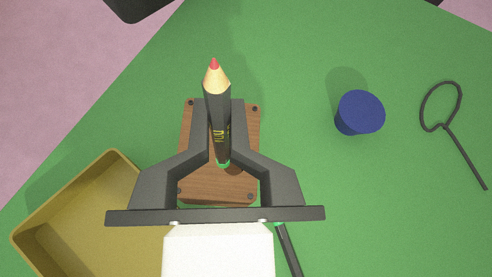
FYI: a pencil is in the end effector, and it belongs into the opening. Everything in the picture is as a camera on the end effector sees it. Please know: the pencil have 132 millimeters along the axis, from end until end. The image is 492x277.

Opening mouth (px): x=233, y=164
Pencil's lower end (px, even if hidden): x=223, y=162
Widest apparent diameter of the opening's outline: 22 px
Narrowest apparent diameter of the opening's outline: 21 px
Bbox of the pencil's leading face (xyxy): [217, 156, 228, 167]
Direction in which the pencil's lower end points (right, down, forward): [-0.05, 0.32, 0.94]
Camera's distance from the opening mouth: 21.5 cm
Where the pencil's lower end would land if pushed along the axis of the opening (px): x=223, y=165
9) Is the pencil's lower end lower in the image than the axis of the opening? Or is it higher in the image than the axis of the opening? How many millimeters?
Lower, 0.9 mm
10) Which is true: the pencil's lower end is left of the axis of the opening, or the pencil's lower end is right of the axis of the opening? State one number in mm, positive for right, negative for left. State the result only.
-9.1
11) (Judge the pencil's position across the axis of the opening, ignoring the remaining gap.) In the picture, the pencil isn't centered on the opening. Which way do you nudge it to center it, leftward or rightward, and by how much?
Rightward, 9.1 mm
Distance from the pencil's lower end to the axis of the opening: 9.1 mm
